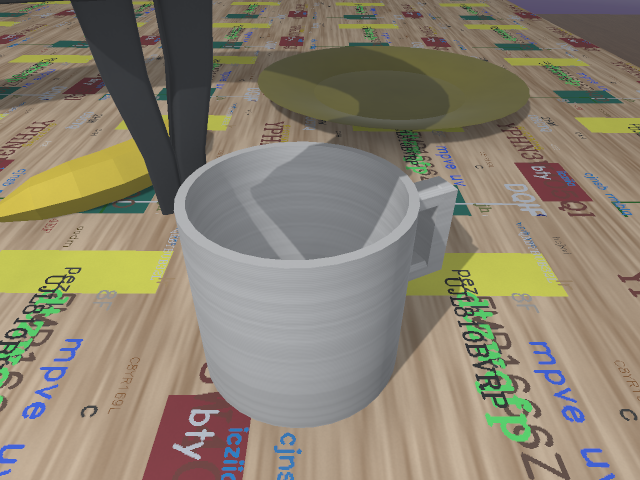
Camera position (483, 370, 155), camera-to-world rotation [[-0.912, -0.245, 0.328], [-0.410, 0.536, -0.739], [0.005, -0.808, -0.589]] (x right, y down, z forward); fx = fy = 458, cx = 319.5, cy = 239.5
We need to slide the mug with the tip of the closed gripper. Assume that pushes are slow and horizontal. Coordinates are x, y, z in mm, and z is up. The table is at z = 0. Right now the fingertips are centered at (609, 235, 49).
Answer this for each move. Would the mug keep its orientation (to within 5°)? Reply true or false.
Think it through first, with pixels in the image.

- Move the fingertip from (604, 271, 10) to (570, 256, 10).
Center of mass: (313, 284)
Path: (155, 320) to (242, 319)
Looking along the push, its line passes 1 mm left of the center of mass.
That leaves almost no lever to turn it.
Answer: true
